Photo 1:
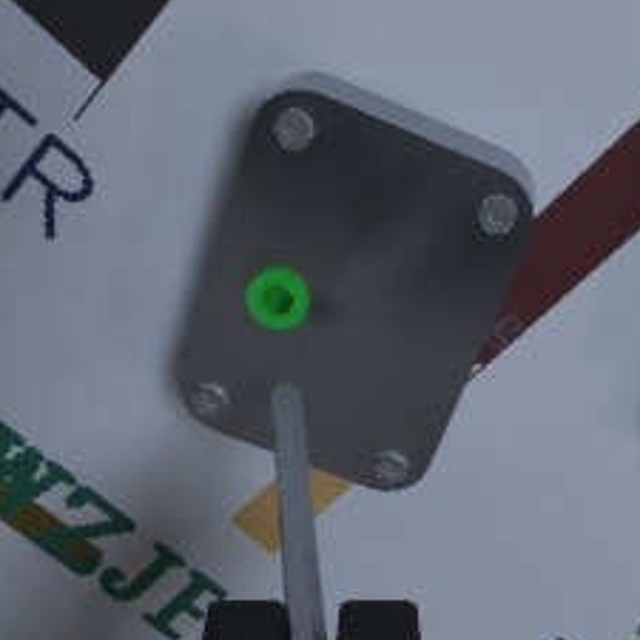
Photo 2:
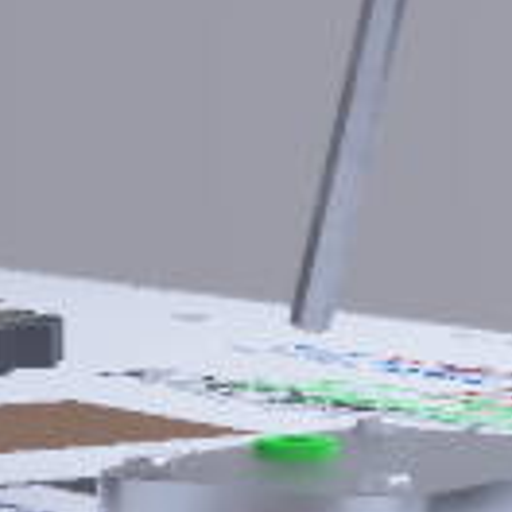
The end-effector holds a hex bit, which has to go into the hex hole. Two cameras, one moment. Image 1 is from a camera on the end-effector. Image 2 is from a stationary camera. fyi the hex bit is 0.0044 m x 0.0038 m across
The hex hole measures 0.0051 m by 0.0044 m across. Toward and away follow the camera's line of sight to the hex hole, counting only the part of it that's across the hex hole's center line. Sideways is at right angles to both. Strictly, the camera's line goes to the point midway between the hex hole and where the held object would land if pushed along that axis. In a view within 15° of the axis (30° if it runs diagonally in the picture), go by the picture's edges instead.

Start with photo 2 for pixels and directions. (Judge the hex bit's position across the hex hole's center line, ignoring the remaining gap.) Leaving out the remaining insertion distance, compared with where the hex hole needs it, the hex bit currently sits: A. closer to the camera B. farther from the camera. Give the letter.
A
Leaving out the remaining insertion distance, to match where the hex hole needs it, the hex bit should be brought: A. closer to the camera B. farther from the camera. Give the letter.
B
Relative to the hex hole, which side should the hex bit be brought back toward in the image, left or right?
Left
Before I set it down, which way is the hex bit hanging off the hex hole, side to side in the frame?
Right
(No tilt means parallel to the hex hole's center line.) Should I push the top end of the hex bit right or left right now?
Left
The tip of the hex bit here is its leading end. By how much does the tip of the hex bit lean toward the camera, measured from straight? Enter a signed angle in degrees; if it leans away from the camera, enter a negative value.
-8°
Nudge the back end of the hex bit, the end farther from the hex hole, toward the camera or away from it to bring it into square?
Away from it
